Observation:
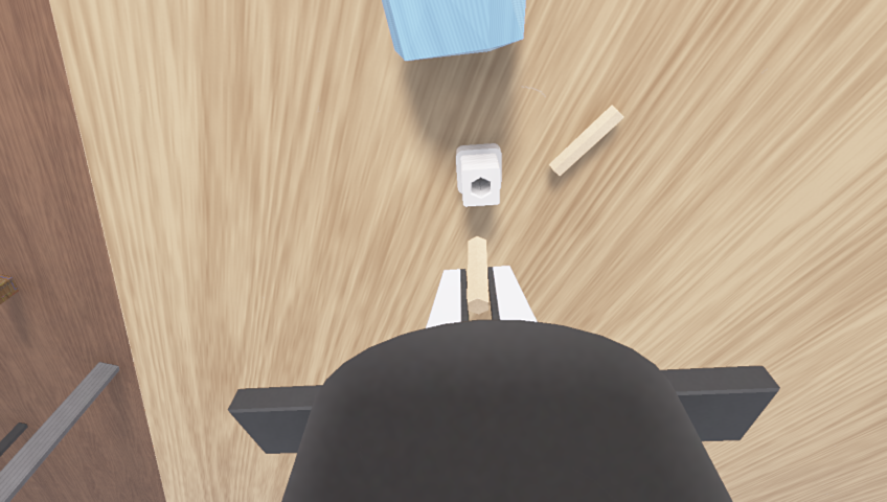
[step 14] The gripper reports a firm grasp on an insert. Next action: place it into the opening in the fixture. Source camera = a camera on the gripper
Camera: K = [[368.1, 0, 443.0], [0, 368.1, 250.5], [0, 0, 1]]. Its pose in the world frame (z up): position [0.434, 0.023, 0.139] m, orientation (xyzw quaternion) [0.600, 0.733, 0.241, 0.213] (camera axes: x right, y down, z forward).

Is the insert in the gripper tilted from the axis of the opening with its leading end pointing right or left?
right
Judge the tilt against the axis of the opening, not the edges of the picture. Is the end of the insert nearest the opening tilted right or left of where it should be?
right
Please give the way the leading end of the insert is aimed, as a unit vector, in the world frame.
[-0.04, 0.04, -1.00]
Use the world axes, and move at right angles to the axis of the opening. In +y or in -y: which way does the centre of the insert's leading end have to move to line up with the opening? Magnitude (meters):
0.0012 m -y
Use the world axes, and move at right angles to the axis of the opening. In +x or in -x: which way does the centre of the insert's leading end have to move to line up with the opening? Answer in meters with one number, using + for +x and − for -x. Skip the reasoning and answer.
-0.0138
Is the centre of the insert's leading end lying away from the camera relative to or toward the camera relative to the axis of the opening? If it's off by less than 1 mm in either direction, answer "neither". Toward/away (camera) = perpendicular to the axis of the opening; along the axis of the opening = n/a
away
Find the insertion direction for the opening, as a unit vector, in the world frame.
[0.00, 0.00, -1.00]
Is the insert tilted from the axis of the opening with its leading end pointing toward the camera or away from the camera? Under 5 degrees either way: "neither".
neither
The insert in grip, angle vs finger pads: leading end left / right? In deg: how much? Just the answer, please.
3 degrees right
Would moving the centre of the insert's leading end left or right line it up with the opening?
right
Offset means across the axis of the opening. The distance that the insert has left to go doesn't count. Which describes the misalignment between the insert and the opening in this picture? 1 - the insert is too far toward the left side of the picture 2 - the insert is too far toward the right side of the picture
1
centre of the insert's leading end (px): [477, 244]
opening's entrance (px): [481, 187]
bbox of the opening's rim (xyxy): [471, 178, 490, 197]
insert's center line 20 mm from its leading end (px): [477, 282]
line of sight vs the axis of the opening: 28 degrees
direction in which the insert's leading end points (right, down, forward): [0.07, -0.63, 0.77]
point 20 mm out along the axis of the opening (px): [484, 216]
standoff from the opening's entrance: 0.0172 m
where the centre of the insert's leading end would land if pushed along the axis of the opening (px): [475, 218]
